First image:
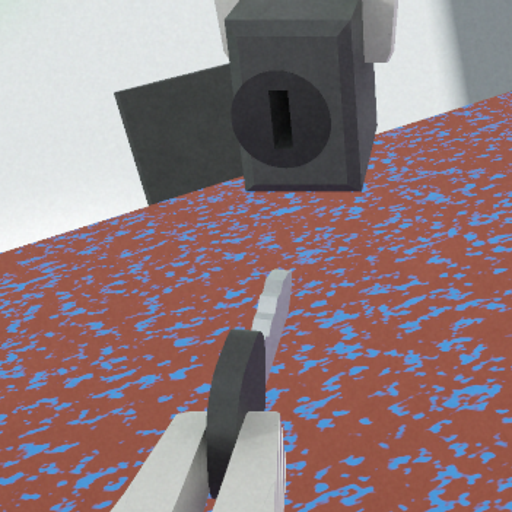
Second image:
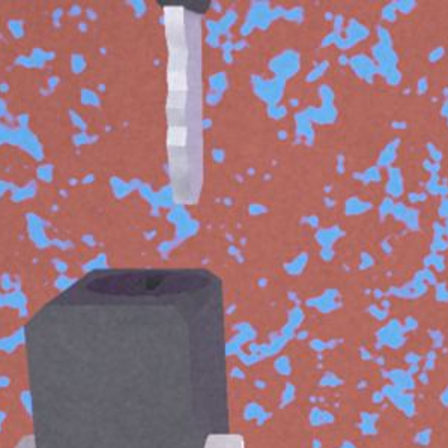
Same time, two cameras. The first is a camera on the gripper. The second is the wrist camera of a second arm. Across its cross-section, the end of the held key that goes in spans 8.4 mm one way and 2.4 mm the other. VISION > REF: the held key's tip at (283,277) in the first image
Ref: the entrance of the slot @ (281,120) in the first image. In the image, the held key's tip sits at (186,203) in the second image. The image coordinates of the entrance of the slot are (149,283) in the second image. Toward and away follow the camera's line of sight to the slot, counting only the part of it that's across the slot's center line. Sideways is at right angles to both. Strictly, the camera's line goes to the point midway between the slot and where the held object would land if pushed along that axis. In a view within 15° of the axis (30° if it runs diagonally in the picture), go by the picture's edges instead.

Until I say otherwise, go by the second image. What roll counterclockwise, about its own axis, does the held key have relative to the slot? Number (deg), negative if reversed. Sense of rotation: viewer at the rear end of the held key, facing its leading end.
-6
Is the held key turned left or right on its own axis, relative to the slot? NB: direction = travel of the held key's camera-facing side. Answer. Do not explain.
Left
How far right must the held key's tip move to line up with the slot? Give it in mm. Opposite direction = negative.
-5
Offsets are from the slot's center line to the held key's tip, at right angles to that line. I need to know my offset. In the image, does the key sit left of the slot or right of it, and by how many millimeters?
Right of it, 5 mm
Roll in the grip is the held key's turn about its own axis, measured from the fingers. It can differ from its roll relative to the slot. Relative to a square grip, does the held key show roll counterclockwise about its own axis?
No
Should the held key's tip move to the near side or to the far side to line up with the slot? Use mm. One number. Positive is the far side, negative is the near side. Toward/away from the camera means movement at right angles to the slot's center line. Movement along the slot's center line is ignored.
-21
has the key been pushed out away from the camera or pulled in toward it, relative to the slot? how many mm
pushed out away from the camera, 21 mm
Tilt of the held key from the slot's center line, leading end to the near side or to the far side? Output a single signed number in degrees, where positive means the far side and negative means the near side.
-4
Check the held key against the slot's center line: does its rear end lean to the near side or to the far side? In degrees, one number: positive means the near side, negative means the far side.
-4
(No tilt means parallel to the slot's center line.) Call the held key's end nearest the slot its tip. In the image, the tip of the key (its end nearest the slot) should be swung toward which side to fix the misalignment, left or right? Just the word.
right
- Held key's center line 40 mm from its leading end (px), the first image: (228,444)
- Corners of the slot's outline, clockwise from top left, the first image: (268,90), (287,90), (293,149), (274,149)
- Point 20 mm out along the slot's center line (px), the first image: (257,170)
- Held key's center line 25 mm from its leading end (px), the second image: (182,7)
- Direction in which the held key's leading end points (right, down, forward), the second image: [-0.02, 0.97, 0.23]
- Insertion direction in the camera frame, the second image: [0.00, 0.95, 0.30]
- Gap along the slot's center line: 7 mm
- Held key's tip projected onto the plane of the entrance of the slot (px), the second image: (188,251)
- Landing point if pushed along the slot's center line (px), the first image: (289,258)
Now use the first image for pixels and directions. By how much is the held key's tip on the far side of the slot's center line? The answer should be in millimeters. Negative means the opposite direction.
20
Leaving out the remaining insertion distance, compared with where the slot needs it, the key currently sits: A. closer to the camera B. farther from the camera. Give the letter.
B
